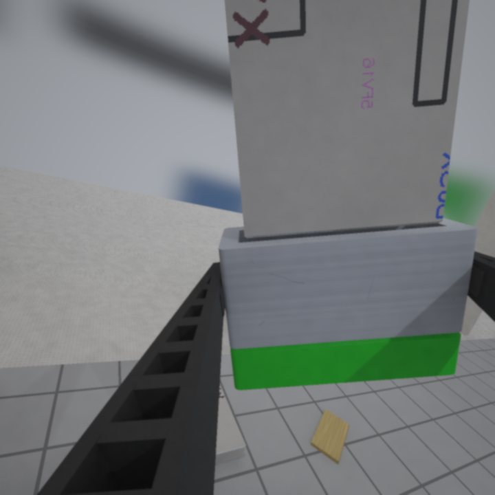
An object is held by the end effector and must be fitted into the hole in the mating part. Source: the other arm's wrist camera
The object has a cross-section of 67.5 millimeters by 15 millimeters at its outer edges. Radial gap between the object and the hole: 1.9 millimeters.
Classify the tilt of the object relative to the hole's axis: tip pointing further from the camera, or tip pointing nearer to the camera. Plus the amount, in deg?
0 deg
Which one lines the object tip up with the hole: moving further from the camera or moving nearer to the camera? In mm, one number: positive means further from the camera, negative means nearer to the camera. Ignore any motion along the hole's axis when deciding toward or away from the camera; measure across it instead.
1.1
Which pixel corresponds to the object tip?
[336, 226]
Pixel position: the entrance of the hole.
[333, 228]
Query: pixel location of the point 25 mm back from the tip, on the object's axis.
[337, 155]
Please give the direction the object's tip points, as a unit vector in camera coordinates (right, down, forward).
[0.08, 0.95, 0.29]
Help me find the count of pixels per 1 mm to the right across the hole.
2.8
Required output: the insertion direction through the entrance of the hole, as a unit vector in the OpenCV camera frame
[0.08, 0.95, 0.29]
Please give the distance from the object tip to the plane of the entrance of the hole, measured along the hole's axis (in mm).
1.0
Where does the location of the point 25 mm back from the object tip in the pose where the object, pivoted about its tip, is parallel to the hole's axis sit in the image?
[336, 155]
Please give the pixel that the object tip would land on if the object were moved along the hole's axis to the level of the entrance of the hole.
[336, 229]
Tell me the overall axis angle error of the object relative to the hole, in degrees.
0
